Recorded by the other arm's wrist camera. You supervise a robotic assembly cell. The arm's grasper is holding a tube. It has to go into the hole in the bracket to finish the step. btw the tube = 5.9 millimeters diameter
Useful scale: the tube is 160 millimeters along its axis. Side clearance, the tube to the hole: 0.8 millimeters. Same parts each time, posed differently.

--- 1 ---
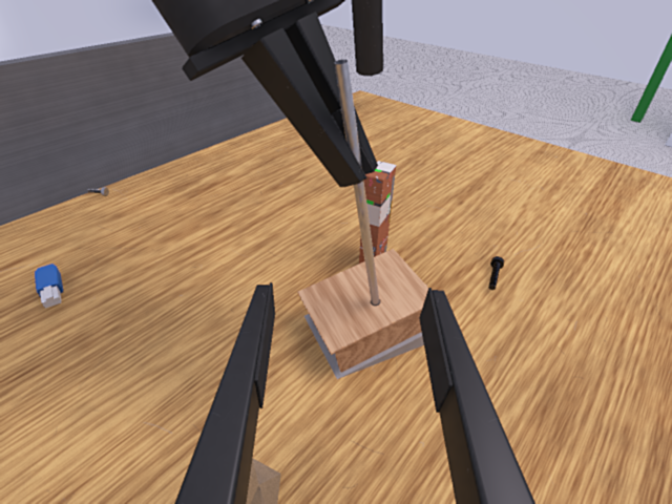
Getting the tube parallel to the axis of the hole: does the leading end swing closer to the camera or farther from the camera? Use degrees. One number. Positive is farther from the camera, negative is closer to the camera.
0
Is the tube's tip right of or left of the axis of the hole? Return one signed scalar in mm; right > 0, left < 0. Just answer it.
0

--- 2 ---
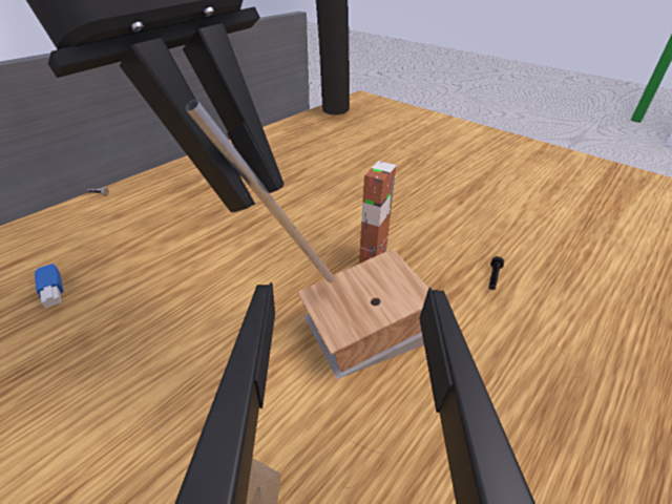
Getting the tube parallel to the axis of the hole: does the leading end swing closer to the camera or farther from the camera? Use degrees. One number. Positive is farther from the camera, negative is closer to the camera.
-15
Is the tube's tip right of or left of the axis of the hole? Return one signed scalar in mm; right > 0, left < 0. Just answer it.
-27

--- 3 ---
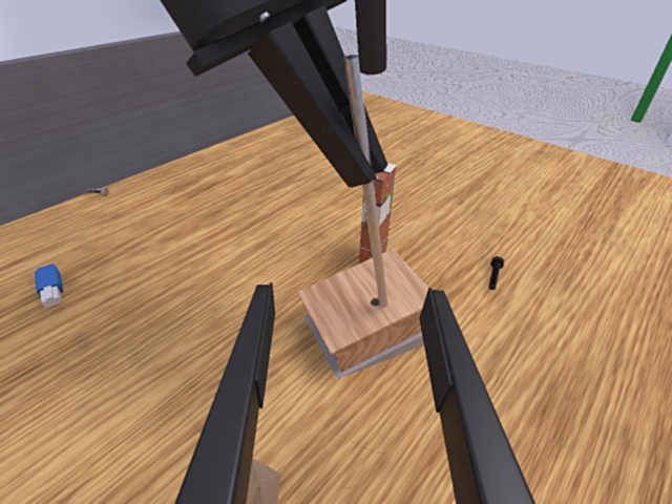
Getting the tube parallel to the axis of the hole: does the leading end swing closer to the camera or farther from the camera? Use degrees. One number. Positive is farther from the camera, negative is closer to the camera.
0
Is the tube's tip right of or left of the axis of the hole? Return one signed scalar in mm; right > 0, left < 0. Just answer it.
5

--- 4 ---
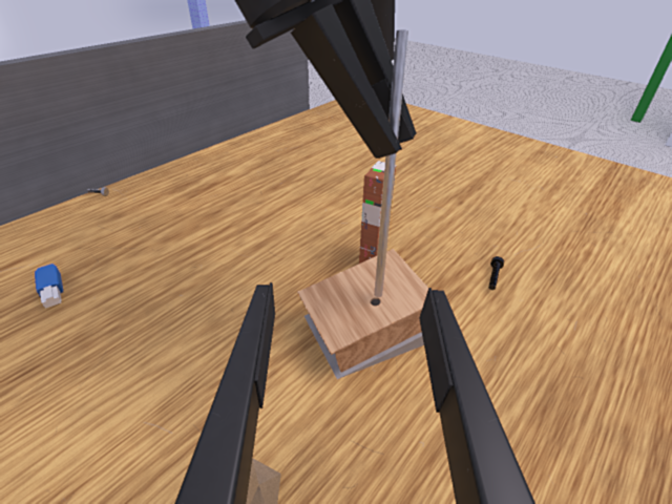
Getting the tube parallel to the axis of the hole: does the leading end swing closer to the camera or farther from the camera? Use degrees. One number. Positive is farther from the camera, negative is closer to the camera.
11
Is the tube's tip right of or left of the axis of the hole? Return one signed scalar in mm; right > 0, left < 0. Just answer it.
3

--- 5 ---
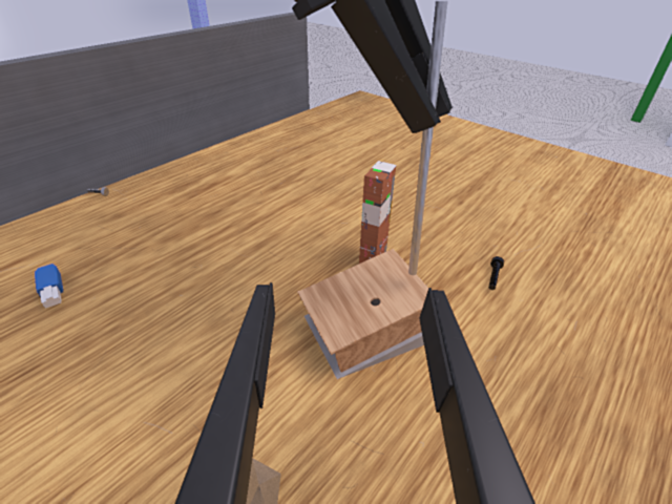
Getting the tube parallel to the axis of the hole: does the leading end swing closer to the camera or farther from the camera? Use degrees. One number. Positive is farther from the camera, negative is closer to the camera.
12
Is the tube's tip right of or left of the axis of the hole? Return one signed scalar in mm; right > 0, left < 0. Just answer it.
27

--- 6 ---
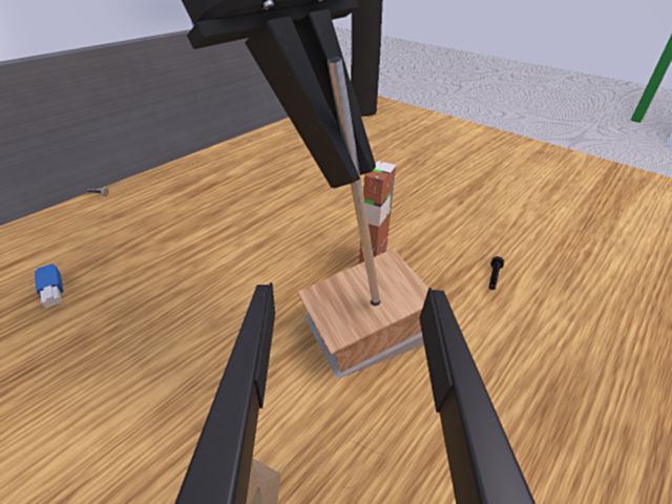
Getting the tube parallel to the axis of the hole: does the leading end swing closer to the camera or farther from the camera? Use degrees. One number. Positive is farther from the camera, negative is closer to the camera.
-1
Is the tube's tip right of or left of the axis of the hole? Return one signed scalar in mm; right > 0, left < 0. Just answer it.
1

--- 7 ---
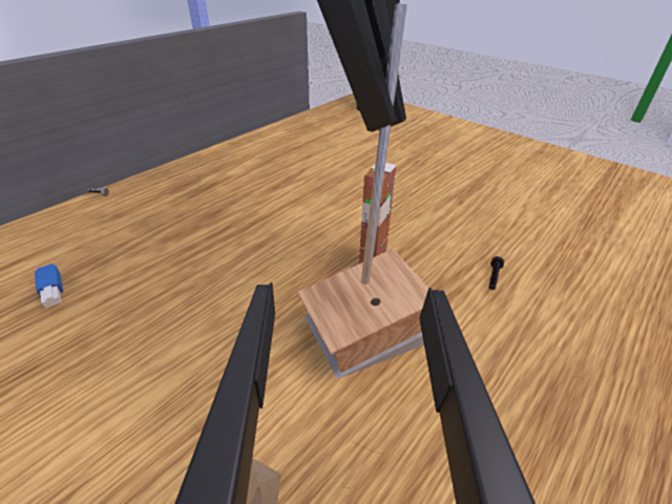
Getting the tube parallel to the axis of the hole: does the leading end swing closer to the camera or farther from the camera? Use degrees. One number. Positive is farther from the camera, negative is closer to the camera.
16
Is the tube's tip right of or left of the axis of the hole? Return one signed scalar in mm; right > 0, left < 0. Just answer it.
-5

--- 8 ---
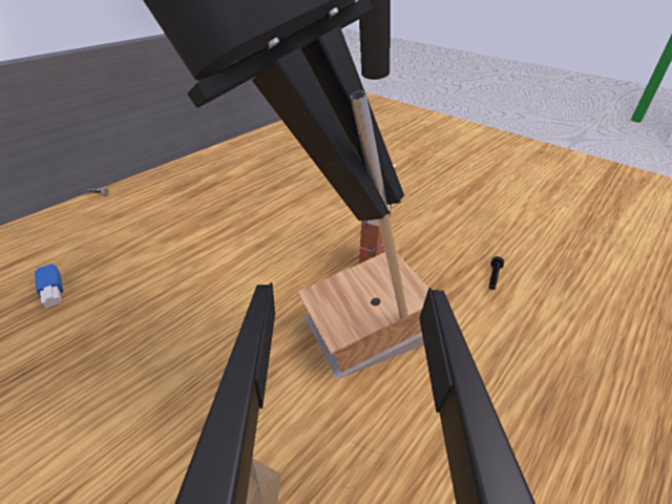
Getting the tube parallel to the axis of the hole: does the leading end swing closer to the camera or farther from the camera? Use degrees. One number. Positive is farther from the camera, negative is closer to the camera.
-7
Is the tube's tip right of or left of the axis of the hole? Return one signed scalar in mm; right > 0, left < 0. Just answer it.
18
